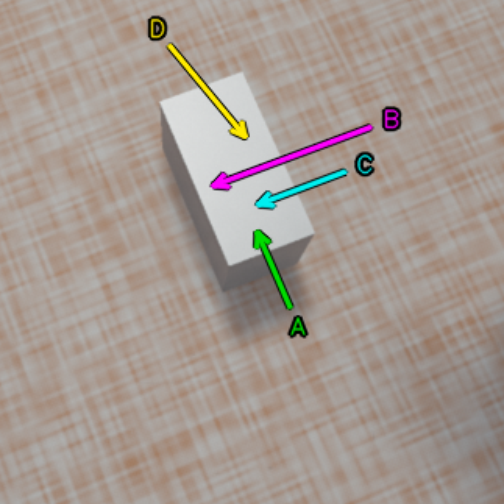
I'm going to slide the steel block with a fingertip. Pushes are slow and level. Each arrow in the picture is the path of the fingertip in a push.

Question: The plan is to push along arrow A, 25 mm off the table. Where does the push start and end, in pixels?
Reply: From (289, 306) to (257, 232)

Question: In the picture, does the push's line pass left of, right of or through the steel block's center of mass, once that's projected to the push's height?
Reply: Through it

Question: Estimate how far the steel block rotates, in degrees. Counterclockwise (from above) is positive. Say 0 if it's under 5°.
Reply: 0
